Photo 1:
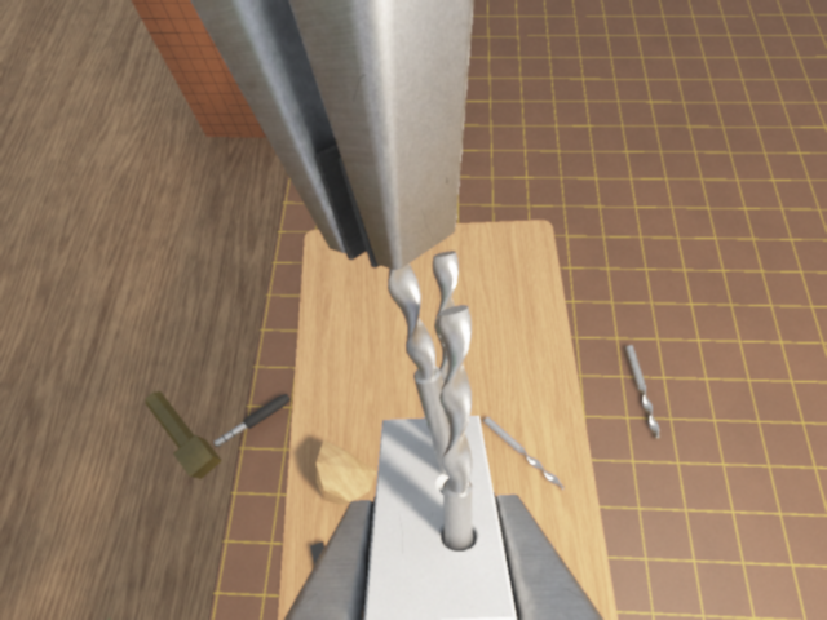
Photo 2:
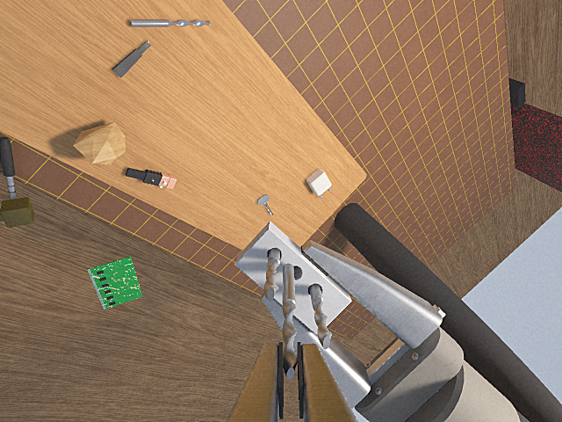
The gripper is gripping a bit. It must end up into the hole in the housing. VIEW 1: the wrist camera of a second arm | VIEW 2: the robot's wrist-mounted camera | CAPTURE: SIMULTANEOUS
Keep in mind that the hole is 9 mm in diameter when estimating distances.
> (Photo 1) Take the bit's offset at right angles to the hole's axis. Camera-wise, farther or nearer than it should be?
Farther

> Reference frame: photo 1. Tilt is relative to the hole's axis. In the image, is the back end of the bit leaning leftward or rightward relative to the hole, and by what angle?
Leftward, 9°

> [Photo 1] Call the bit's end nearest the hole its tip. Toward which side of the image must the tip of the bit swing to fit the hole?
Left

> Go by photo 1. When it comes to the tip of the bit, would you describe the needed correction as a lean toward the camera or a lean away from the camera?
Toward

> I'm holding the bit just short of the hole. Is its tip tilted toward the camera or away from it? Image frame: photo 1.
Away from the camera.
